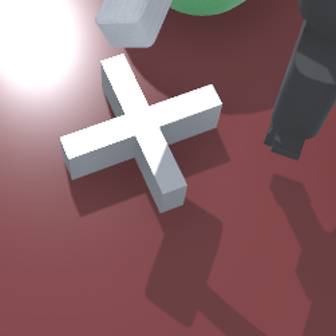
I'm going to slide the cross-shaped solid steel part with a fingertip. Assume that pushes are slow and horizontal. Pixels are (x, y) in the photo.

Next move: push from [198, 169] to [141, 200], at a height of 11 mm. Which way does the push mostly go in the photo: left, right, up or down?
left

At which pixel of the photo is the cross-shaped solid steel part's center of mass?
[141, 132]

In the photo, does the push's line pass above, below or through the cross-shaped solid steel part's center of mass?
Below it

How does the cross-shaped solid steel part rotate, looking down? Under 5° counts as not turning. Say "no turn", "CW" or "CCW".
CW
